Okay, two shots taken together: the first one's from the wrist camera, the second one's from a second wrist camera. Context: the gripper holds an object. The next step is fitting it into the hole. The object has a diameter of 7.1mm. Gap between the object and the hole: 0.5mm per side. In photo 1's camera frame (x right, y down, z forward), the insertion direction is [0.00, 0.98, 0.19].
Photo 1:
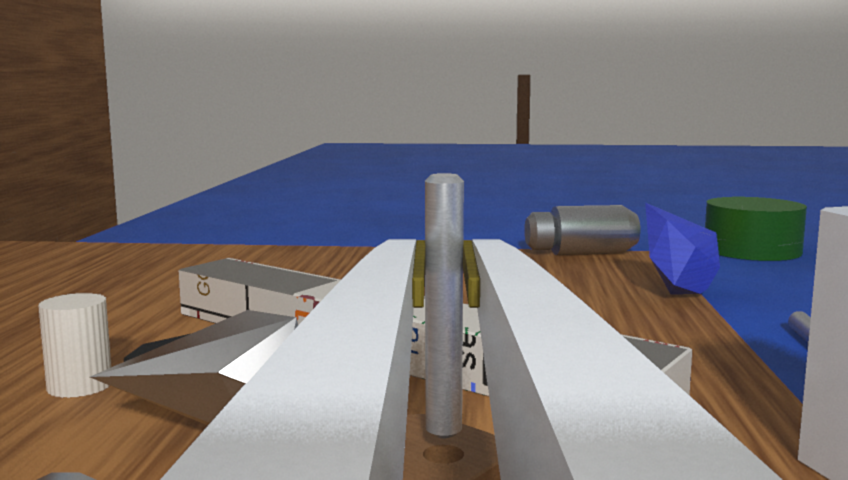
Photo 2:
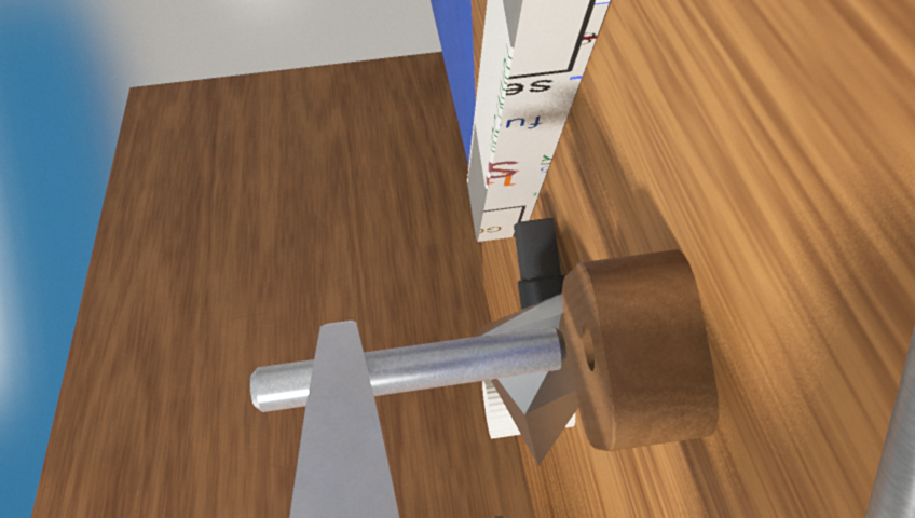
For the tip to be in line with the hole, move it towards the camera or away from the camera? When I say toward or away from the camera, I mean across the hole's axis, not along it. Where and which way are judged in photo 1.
towards
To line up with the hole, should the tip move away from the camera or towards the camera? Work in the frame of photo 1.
towards
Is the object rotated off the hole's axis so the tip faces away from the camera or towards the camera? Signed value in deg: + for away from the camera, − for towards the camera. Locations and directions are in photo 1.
0.0
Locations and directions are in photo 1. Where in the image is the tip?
[443, 432]
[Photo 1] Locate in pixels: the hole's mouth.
[443, 453]
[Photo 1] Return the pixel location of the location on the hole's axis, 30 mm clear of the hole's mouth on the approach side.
[443, 304]
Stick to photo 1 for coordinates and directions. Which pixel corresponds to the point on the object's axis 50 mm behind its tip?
[444, 176]
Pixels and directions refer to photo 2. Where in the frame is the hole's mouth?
[588, 347]
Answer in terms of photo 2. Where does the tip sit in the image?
[563, 346]
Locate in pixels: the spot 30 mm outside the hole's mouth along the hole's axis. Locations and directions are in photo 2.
[405, 373]
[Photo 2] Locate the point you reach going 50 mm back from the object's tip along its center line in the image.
[254, 390]
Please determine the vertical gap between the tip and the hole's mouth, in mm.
4 mm
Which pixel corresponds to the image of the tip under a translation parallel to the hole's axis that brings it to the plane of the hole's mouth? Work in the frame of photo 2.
[587, 343]
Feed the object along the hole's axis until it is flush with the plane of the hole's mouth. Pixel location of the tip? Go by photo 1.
[443, 452]
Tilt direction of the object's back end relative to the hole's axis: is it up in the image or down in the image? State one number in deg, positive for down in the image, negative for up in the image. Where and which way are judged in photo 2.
0.0
